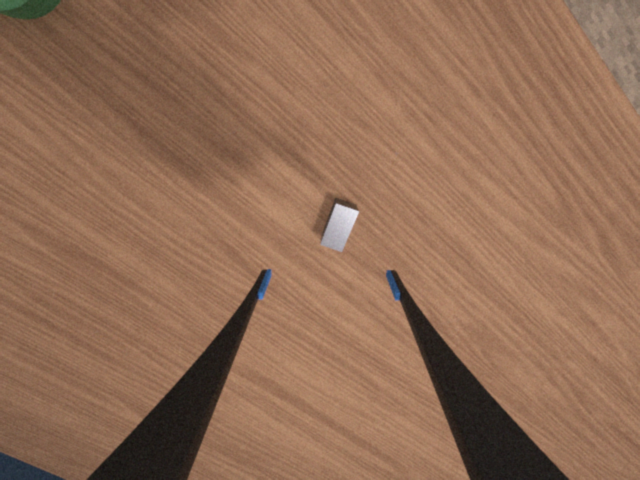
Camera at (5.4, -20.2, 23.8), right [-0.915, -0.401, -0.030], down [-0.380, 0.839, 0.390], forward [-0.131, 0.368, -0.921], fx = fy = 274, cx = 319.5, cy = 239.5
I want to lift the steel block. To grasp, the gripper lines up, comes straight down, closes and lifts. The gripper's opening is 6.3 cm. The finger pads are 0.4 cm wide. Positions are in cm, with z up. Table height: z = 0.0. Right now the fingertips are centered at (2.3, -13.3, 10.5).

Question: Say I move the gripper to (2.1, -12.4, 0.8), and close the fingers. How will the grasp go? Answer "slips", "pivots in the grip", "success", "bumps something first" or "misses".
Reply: success

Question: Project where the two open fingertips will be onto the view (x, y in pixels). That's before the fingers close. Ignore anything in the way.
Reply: (292, 226) and (363, 226)

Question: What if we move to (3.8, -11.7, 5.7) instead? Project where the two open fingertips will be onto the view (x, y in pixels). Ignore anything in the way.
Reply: (257, 249) and (343, 249)

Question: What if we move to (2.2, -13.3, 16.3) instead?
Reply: (243, 351) and (419, 354)

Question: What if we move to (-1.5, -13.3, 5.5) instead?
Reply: (332, 256) and (418, 257)

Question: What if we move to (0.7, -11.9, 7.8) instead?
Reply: (294, 277) and (388, 278)
